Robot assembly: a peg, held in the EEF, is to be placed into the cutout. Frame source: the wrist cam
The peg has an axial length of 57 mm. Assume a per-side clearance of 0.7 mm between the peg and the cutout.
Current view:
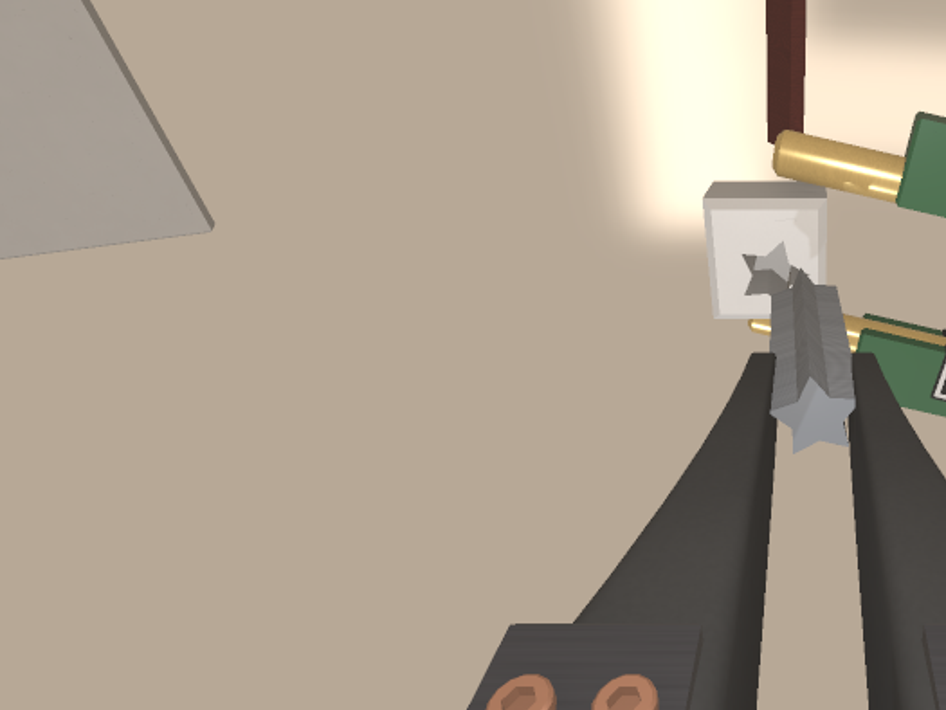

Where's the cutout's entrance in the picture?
(772, 275)

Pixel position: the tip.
(805, 300)

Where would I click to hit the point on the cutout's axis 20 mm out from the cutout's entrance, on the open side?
(768, 303)

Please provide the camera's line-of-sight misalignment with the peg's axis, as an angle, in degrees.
22

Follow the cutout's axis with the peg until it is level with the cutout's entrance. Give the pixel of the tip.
(805, 283)

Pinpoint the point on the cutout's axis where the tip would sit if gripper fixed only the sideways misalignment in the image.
(770, 291)

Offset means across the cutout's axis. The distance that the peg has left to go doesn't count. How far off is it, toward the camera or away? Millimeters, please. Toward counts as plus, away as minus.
-1.5 mm

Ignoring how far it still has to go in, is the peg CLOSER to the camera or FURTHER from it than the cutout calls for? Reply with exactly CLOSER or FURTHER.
FURTHER

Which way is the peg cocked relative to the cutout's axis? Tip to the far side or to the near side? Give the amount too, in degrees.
1° to the far side

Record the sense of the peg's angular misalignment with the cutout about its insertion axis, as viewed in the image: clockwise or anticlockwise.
anticlockwise

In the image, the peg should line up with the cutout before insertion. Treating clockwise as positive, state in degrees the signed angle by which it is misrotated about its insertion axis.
-25°

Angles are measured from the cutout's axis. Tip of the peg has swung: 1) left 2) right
1

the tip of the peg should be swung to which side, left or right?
right
